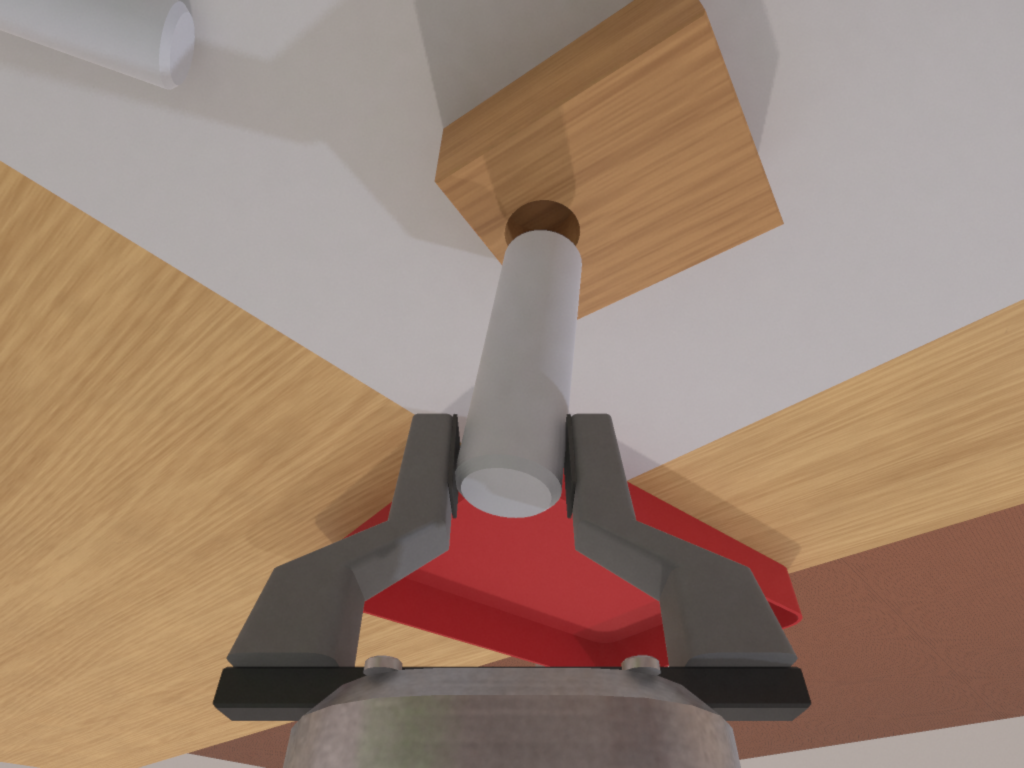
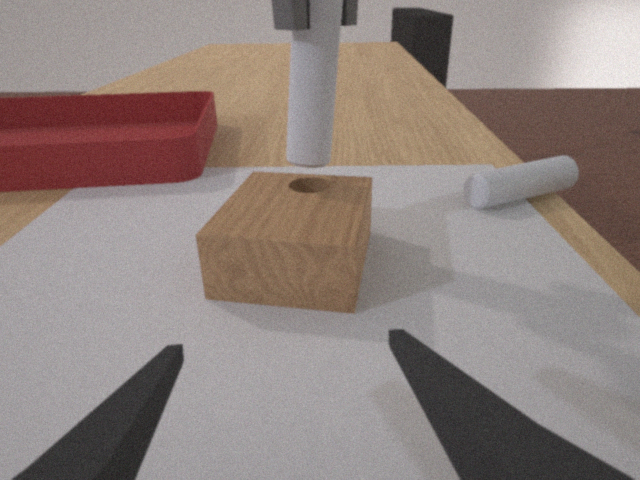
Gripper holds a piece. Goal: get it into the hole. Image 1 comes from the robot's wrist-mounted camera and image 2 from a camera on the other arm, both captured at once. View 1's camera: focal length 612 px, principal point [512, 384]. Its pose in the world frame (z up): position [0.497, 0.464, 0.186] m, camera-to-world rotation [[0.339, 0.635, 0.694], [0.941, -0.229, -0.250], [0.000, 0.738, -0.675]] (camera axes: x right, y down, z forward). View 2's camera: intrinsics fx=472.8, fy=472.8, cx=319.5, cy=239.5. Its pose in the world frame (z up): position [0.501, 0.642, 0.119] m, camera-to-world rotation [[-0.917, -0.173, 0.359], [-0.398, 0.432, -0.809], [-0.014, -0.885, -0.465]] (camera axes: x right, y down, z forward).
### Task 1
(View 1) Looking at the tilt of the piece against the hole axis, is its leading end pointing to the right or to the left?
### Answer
Right
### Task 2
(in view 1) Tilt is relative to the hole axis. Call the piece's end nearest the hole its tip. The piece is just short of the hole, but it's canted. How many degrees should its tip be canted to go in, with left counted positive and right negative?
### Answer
+8°
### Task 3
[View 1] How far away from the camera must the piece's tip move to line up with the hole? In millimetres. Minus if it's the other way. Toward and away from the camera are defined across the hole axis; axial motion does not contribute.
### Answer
-1.2
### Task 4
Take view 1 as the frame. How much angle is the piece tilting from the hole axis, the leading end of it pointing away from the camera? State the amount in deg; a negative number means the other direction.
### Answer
0
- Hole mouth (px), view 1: [542, 233]
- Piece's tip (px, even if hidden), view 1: [543, 259]
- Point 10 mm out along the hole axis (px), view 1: [543, 254]
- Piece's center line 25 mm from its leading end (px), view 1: [533, 318]
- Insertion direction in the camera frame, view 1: [0.00, -0.74, 0.67]
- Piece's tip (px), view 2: [308, 163]
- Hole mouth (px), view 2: [310, 184]
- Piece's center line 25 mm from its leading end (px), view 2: [311, 111]
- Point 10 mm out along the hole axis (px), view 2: [309, 166]
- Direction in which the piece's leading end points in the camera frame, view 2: [-0.07, 0.93, 0.37]
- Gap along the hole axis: 11.0 mm
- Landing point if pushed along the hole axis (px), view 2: [308, 184]
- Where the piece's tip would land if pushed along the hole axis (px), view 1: [542, 237]
